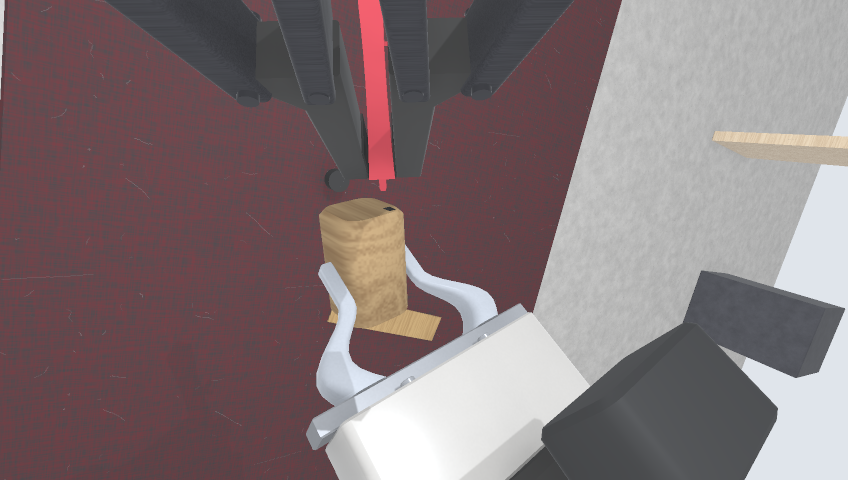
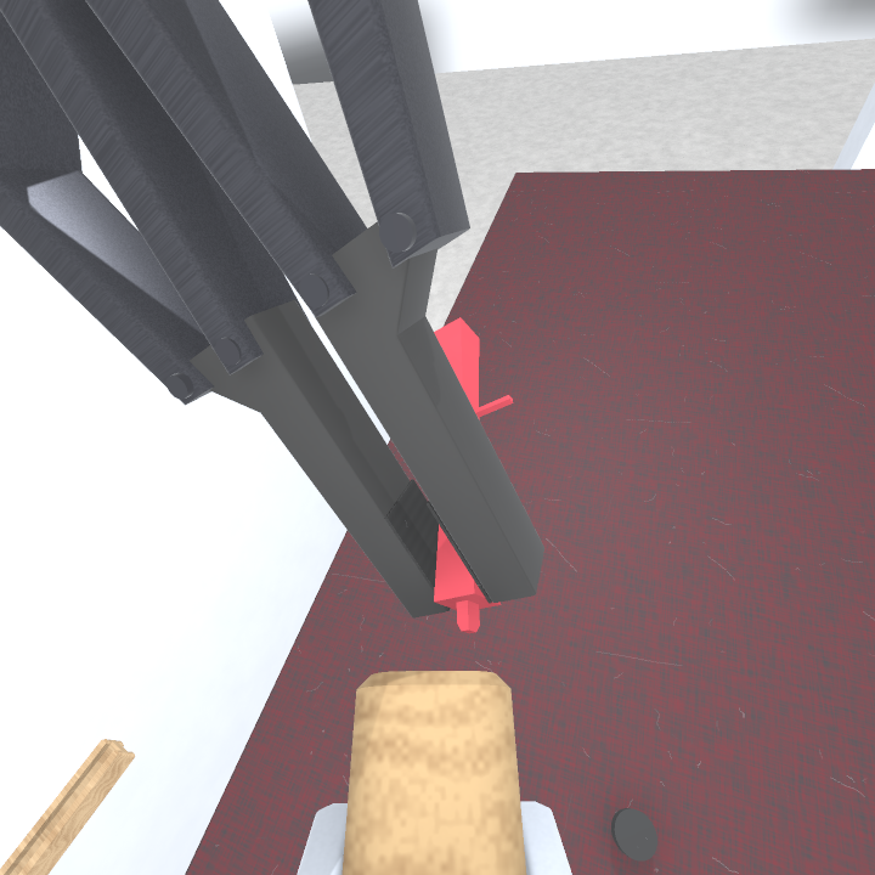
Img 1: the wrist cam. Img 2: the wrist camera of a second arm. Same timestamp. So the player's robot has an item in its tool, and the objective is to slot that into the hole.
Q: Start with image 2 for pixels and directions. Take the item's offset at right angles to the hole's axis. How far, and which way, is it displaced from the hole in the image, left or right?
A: 1.2 mm left
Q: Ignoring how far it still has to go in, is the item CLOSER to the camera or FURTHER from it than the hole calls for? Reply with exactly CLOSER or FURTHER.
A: FURTHER
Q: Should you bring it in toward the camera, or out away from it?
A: In toward the camera
